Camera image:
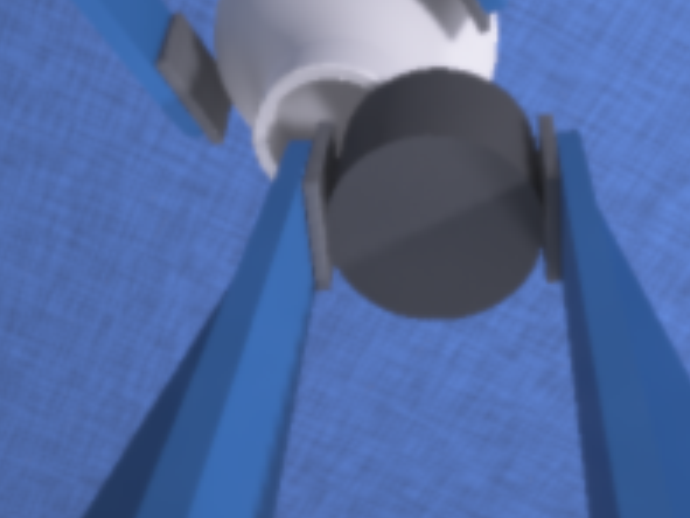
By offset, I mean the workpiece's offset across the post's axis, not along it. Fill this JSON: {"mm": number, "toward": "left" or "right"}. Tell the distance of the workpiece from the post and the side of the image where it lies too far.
{"mm": 15.8, "toward": "right"}
